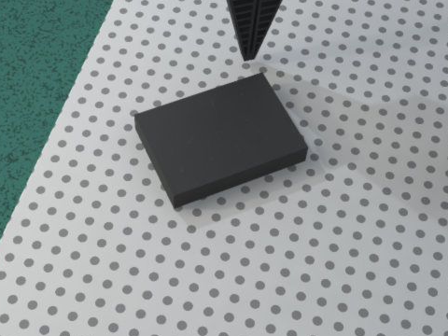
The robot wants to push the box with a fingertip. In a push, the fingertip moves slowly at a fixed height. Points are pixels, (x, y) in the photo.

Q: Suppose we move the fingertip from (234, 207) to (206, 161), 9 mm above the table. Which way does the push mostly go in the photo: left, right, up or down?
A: up

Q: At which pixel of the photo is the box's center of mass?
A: (219, 137)

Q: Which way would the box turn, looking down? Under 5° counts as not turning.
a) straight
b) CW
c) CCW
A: b
